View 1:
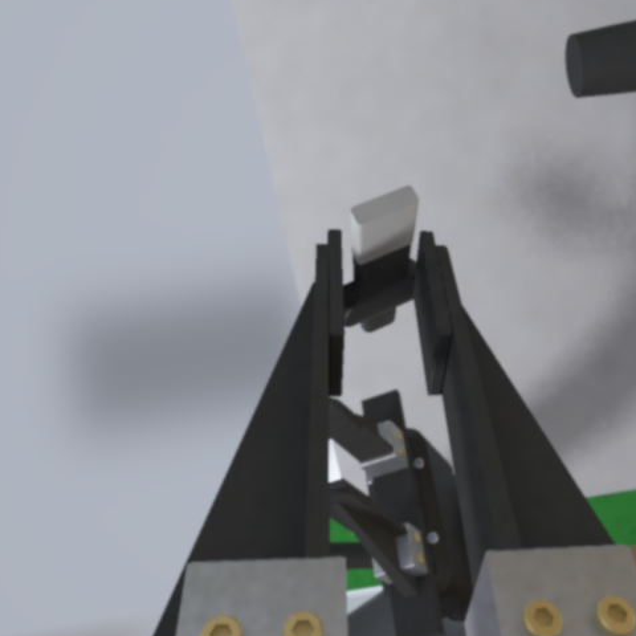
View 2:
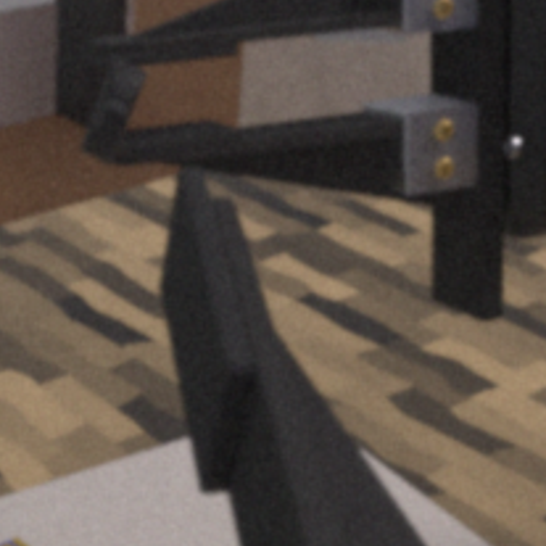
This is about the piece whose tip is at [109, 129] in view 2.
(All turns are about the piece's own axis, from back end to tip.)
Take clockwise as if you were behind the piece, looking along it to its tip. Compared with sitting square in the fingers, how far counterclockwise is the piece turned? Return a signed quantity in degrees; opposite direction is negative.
24.2
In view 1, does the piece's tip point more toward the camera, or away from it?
away
